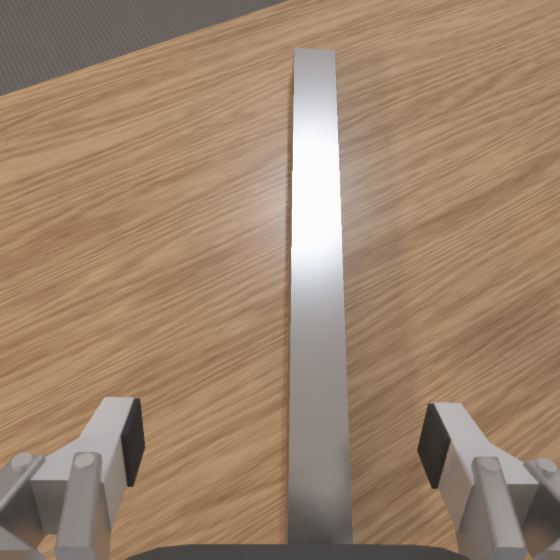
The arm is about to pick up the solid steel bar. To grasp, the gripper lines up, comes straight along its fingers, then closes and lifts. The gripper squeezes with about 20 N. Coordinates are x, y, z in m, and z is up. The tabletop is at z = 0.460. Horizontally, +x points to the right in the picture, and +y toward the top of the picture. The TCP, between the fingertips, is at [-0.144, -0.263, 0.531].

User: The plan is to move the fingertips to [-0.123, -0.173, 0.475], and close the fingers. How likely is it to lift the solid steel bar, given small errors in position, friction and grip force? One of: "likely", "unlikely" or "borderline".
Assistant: likely

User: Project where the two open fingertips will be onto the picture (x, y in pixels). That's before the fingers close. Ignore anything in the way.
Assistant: [230, 250] and [403, 255]

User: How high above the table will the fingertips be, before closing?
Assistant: 0.015 m
